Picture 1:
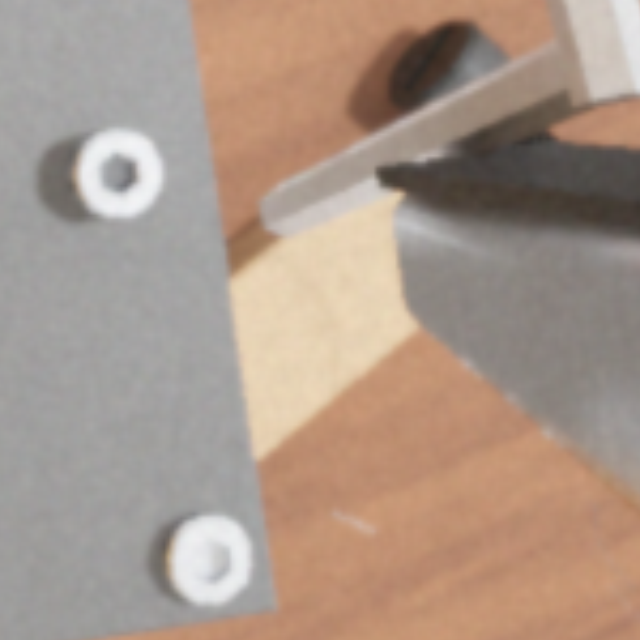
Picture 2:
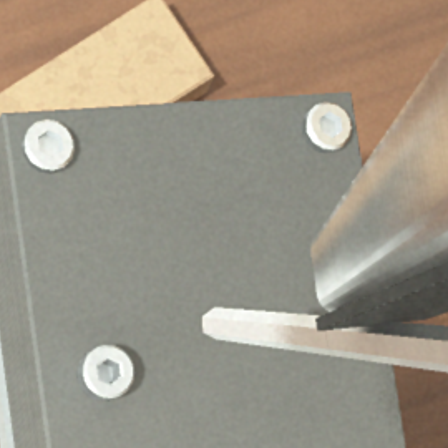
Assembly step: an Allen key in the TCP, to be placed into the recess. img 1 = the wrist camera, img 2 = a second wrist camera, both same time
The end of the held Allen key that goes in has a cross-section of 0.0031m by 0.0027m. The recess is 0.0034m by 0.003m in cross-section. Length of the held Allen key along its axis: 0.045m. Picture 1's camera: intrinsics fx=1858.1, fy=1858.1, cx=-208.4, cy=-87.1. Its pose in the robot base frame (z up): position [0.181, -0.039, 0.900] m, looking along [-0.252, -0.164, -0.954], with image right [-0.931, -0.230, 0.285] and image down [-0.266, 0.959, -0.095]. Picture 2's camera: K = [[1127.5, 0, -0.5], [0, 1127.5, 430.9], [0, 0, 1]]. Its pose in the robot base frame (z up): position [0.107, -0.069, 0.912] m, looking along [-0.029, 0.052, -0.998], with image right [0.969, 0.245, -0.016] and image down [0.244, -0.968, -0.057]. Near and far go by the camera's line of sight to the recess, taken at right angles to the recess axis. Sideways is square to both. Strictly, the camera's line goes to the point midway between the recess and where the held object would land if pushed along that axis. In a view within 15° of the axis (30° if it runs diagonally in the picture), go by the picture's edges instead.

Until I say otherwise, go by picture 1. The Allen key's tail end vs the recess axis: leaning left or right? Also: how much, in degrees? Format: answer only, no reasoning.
Left, 3°
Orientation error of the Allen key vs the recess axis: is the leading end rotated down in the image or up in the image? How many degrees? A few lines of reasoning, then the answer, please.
Leading end at (282, 212)
30 mm back along its center line: (474, 121)
If it were straight, that would be at (517, 274)
The difference has a component of 152.3 px up in the image
At about 23.02 px/mm, that's 152.3 / 23.02 = 6.6 mm
Its tail end leans asin(6.6 / 30) = 13° that way, so its leading end points down in the image
So: Down, 13°
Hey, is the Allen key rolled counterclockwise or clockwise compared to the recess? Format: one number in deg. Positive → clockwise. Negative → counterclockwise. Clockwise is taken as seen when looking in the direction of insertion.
0
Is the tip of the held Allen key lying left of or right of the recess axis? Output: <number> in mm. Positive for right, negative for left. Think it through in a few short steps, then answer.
Leading end at (282, 212), recess at (120, 174)
Gap along the axis ≈ 36.9 mm
Pushed straight in, it lands at (124, 170)
Its miss has a component of 4.5 px right
Scale that way ≈ 12.4 px/mm
Offset = 4.5 / 12.4 = 0.4 mm
So: 0.4
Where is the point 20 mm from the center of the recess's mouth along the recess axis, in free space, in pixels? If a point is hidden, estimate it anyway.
(193, 194)
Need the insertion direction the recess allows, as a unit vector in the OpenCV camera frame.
[-0.08, 0.07, 0.99]
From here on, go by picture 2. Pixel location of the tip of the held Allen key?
(214, 323)
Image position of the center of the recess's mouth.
(110, 370)
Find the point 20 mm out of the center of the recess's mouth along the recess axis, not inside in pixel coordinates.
(161, 347)
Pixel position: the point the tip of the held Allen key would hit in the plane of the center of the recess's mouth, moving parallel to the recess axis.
(107, 373)
